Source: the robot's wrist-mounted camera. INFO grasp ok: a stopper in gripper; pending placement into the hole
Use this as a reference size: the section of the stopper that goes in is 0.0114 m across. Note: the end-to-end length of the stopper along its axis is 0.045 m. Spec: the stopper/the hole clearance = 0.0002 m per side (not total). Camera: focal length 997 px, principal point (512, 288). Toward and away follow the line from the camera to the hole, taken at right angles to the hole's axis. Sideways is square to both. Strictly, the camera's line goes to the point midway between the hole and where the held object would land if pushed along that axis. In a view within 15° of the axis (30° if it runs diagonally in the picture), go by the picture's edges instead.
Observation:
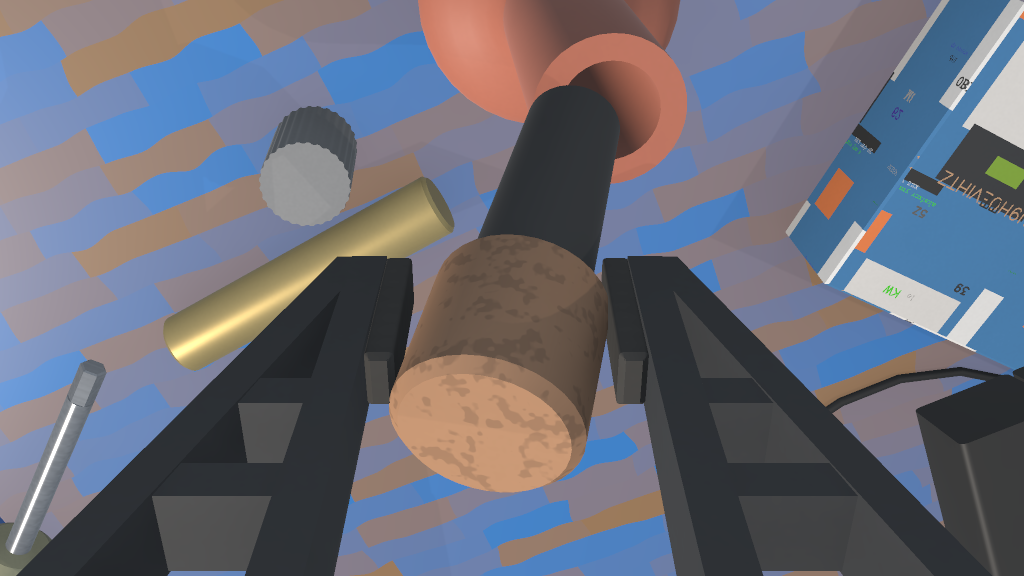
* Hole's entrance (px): (609, 111)
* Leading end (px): (573, 126)
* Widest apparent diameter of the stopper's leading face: 94 px
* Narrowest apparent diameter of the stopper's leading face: 79 px
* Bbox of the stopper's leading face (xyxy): [527, 85, 619, 165]
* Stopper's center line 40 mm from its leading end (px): (496, 391)
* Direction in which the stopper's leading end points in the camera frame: [0.20, -0.66, 0.73]
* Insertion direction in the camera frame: [-0.08, -0.47, 0.88]
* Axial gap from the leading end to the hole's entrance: 3.3 mm
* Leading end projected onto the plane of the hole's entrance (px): (569, 116)
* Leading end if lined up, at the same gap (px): (614, 121)

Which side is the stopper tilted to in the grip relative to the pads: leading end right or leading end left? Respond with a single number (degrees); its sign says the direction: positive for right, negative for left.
12

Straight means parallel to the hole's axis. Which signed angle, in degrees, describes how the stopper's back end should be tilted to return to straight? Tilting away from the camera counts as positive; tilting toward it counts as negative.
-5°

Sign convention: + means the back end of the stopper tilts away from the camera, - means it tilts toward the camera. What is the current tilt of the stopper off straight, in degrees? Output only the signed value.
+5

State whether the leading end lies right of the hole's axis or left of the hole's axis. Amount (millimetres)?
Left, 4.4 mm

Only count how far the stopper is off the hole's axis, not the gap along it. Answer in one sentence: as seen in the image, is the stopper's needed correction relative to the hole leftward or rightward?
Its needed correction is rightward.

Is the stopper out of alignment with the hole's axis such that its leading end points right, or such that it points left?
Right
